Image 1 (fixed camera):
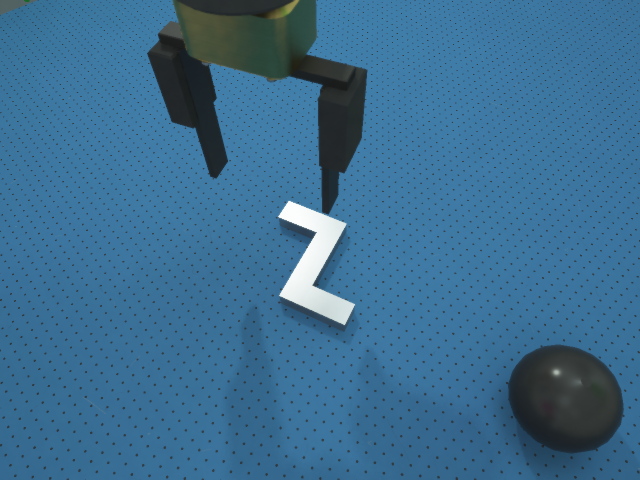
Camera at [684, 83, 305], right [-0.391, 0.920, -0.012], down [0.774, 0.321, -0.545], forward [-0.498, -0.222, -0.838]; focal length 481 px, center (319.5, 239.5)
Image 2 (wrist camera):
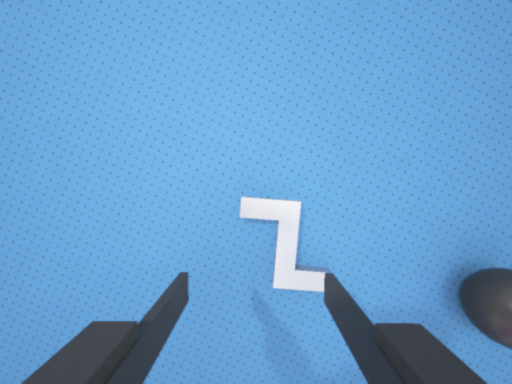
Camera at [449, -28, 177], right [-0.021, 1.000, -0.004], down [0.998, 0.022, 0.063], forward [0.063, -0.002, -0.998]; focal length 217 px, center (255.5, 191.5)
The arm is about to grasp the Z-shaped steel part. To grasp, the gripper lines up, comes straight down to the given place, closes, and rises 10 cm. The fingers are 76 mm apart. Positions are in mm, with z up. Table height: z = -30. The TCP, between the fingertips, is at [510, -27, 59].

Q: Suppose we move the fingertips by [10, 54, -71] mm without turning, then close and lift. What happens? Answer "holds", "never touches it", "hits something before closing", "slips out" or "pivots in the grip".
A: never touches it

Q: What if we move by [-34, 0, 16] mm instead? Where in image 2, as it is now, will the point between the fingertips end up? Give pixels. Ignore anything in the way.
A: [257, 235]

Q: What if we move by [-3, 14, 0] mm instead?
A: [280, 283]

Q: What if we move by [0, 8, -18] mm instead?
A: [268, 273]

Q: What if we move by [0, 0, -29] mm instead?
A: [256, 266]
